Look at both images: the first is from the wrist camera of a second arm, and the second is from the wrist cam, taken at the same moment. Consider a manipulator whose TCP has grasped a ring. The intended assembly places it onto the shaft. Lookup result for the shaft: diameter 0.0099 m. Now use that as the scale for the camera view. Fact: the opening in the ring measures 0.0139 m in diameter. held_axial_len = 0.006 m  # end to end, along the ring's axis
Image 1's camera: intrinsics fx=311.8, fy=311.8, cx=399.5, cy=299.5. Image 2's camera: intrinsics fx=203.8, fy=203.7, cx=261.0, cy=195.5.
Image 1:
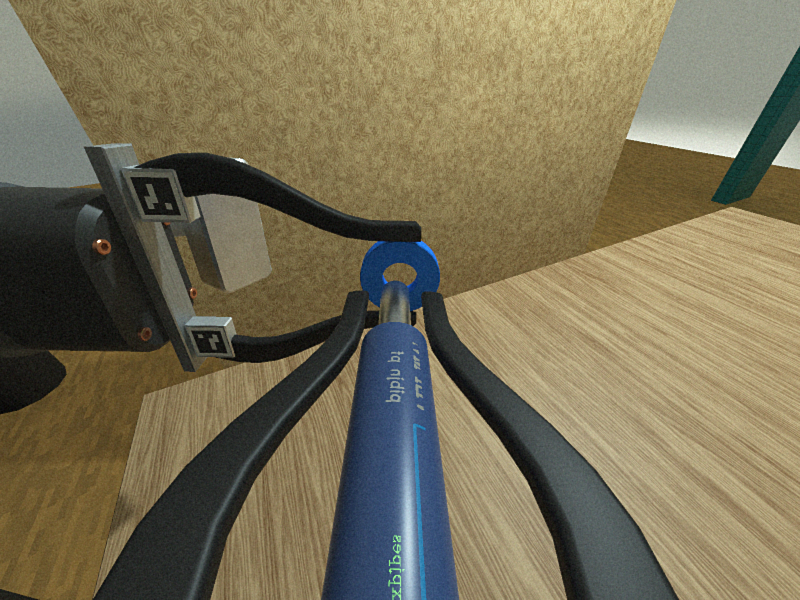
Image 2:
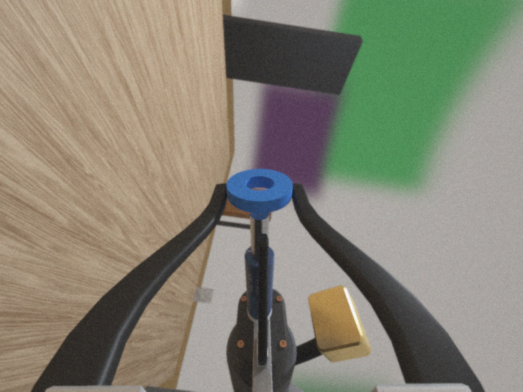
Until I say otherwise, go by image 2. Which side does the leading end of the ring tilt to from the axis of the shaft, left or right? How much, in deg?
0°
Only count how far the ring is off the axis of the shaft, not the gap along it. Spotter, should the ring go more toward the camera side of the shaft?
Yes
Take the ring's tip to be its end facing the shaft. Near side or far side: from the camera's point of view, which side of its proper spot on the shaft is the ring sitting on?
Far side
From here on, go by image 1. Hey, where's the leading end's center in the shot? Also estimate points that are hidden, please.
[400, 279]
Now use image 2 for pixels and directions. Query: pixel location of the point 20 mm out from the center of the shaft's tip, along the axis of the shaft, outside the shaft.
[259, 179]
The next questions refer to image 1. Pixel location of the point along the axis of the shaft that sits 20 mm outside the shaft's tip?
[395, 269]
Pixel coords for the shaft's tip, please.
[395, 292]
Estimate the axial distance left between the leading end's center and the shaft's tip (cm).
1.06
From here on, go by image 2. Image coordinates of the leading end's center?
[259, 194]
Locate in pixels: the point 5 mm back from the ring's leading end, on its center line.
[259, 185]
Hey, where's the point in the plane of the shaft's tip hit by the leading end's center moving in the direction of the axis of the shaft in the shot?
[259, 211]
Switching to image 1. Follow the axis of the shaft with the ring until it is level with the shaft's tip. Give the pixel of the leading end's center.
[400, 292]
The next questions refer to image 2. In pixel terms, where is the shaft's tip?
[259, 213]
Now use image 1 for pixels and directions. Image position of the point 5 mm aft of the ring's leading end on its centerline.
[400, 273]
